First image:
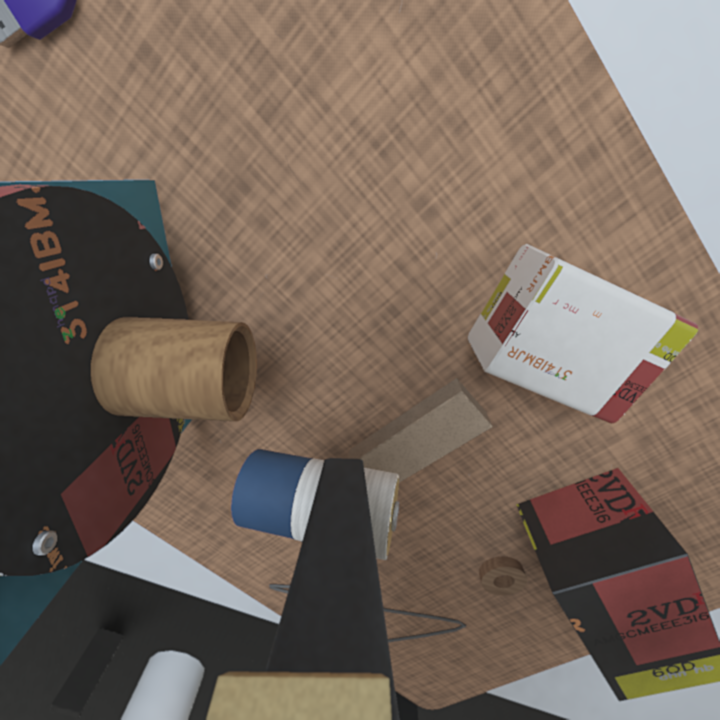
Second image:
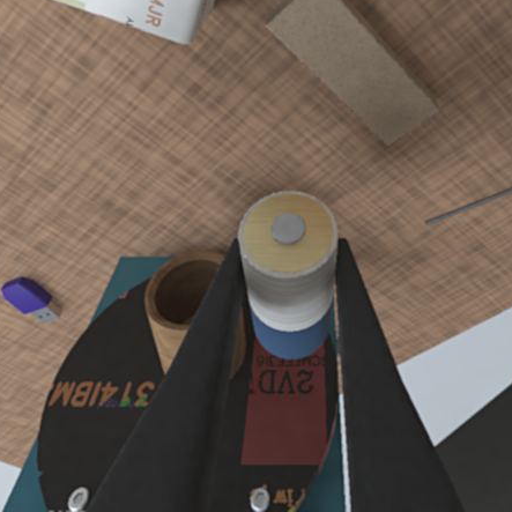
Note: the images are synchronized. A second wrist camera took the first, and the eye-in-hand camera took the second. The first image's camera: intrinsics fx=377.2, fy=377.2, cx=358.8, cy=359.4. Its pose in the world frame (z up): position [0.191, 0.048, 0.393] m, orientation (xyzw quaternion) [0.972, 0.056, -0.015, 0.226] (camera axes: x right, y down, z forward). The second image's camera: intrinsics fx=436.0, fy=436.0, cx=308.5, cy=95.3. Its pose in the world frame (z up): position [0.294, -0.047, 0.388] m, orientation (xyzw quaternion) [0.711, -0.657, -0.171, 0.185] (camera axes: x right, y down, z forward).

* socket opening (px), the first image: (241, 371)
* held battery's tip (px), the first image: (250, 486)
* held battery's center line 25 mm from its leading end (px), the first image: (319, 500)
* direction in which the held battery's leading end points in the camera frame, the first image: [-0.97, -0.12, 0.19]
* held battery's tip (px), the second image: (292, 316)
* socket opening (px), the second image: (192, 286)
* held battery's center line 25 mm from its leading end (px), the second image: (290, 278)
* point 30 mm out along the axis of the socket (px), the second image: (180, 227)
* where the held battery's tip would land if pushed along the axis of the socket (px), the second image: (292, 323)
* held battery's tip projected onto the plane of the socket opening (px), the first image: (239, 485)
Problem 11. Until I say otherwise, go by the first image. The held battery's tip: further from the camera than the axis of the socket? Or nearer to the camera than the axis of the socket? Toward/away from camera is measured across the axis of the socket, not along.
further
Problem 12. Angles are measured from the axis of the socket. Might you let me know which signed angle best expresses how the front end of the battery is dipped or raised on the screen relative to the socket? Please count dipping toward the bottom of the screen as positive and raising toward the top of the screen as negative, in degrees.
-6°
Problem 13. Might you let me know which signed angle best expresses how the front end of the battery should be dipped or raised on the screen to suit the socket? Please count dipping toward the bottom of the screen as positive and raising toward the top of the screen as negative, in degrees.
+6°
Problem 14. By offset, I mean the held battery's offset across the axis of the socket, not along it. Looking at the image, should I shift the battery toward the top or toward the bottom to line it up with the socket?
Shift it toward the top of the image.
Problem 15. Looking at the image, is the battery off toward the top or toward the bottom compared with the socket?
It's off toward the bottom of the image.
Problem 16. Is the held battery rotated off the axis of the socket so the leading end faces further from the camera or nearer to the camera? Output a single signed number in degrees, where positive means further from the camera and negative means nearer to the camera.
8
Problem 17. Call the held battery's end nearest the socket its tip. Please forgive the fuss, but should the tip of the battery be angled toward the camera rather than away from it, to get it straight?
Yes
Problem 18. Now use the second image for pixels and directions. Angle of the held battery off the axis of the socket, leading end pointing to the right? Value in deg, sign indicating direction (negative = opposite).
2
